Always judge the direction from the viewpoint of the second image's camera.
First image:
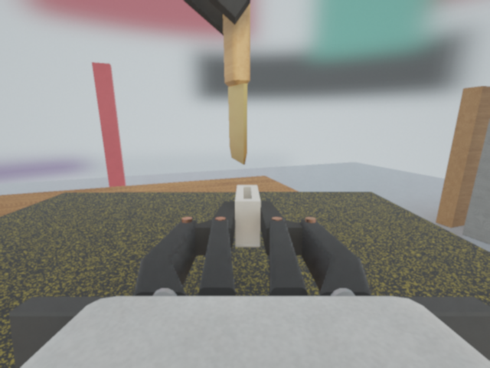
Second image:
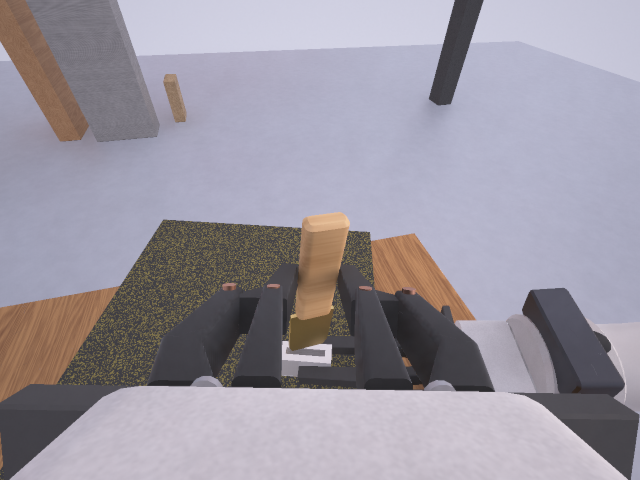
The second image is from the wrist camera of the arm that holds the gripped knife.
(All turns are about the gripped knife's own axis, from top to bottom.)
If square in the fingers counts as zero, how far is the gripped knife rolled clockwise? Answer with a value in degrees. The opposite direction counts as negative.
-18
